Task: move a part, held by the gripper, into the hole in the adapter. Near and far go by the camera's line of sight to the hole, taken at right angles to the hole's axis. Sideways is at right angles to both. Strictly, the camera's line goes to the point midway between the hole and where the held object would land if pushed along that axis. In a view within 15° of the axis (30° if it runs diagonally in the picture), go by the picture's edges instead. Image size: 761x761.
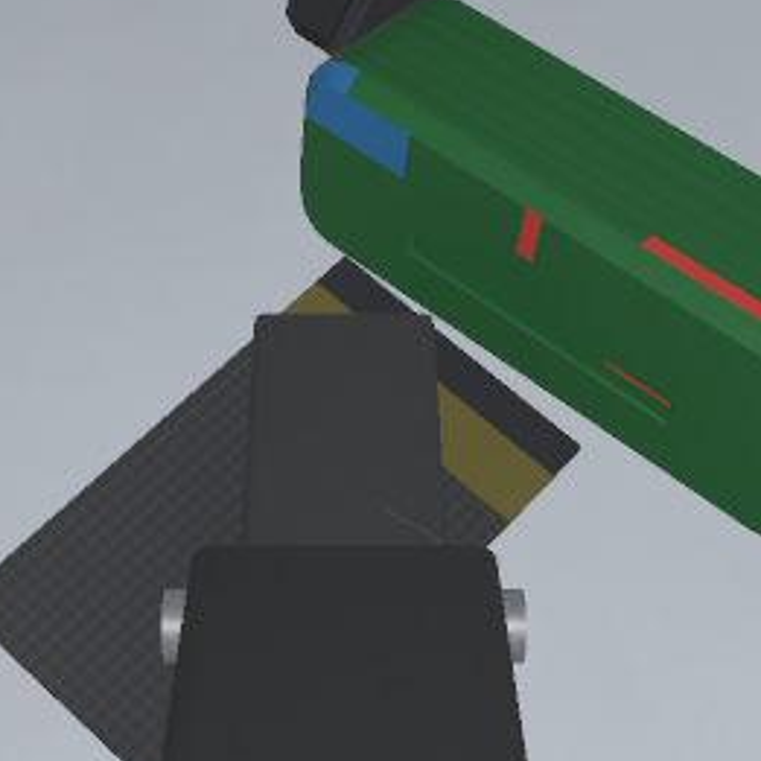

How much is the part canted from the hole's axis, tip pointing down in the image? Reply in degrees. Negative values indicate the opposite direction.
-3

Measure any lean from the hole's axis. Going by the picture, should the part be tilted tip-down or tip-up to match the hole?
tip-down

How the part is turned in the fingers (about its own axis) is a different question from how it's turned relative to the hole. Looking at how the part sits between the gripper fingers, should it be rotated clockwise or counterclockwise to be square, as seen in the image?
Counterclockwise

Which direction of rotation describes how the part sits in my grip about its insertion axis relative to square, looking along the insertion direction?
Clockwise

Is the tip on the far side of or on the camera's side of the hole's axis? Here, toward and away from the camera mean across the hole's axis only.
Far side

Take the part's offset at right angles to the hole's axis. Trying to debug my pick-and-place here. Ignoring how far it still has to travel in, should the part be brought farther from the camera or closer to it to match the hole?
Closer

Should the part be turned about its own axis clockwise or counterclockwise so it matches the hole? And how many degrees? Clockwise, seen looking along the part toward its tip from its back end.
Counterclockwise, 8°

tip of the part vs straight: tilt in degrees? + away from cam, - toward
-8°

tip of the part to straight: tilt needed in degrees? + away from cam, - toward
+8°
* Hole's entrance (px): [533, 325]
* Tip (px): [459, 351]
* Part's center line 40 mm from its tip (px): [138, 661]
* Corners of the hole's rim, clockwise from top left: [411, 235], [669, 406], [664, 421], [408, 251]
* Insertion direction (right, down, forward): [0.66, -0.56, 0.51]
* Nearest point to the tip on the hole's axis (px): [502, 352]
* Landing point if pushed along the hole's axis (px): [490, 325]
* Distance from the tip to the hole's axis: 5.3 mm
